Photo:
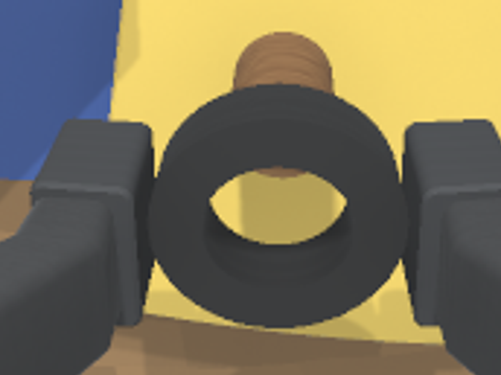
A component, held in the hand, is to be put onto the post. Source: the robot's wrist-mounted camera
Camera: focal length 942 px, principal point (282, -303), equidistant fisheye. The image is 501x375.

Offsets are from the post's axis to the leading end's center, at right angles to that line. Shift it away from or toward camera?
Toward
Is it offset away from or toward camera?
Away
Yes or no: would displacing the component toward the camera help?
Yes
